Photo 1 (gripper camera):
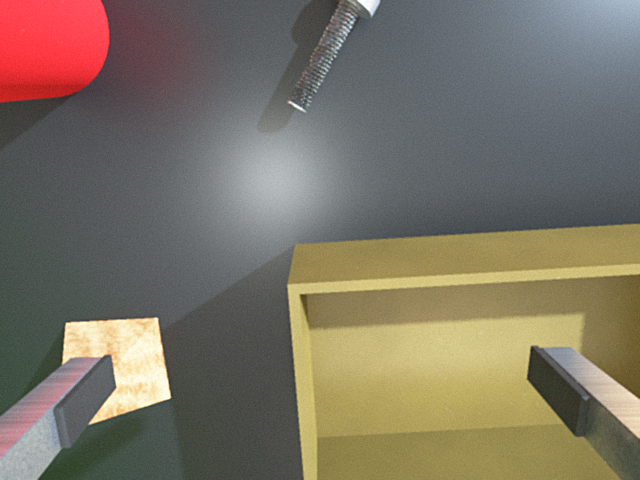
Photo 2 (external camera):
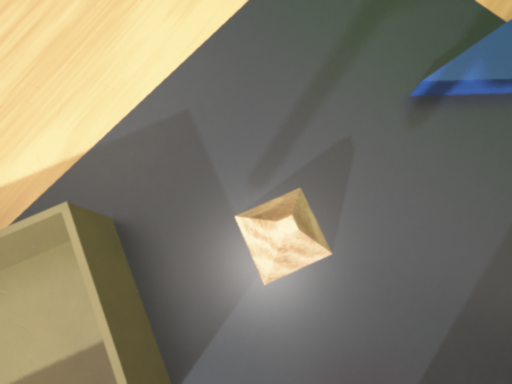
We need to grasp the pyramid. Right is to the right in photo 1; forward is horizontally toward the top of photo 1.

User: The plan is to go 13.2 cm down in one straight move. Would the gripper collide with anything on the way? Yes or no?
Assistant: Yes
